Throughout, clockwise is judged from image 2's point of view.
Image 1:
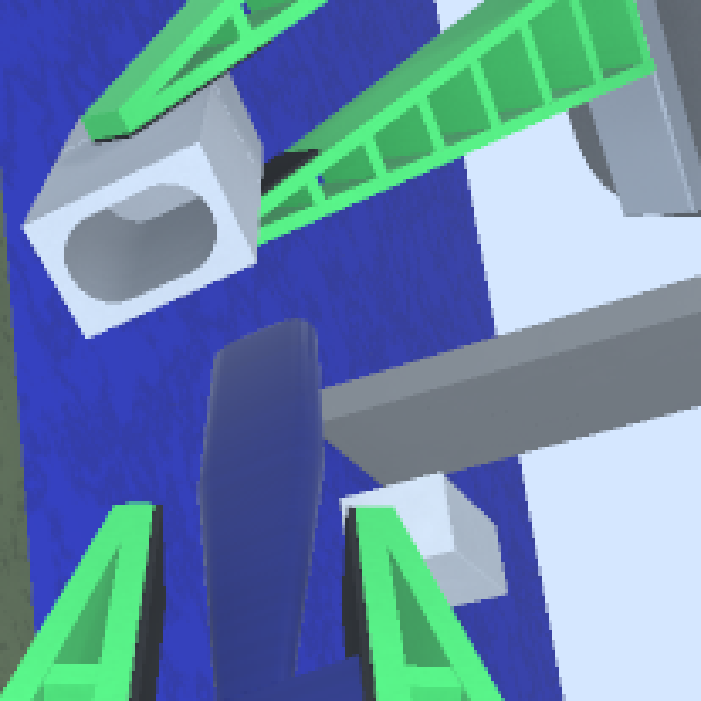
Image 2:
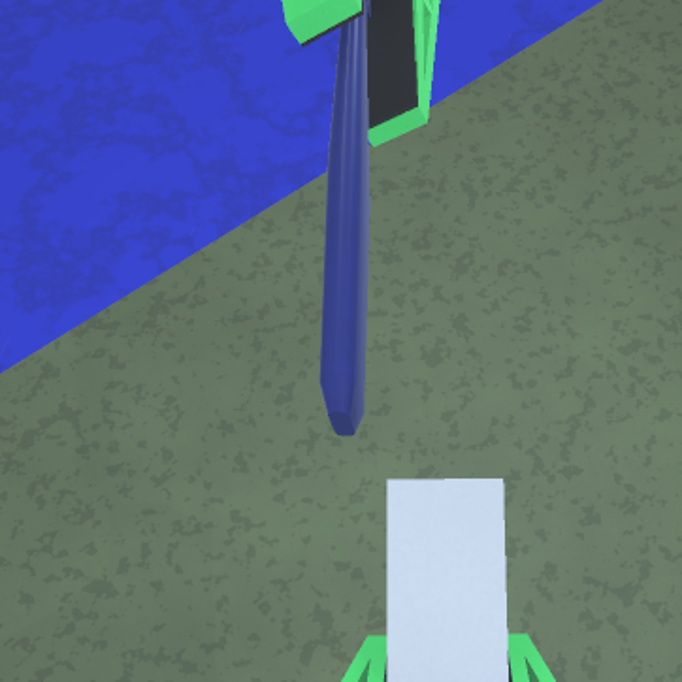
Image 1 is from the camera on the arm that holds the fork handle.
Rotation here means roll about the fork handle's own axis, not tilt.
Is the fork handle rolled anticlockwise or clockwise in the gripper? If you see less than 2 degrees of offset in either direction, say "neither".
Clockwise

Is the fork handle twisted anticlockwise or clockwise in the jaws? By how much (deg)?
24 degrees clockwise
